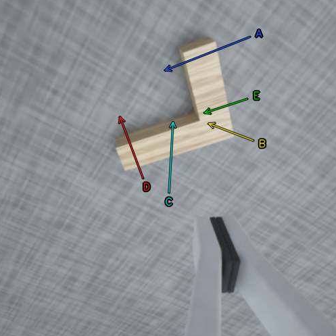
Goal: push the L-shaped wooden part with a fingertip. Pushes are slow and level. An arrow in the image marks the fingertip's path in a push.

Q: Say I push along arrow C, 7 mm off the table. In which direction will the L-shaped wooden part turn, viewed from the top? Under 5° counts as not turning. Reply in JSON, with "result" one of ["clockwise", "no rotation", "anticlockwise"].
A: {"result": "clockwise"}
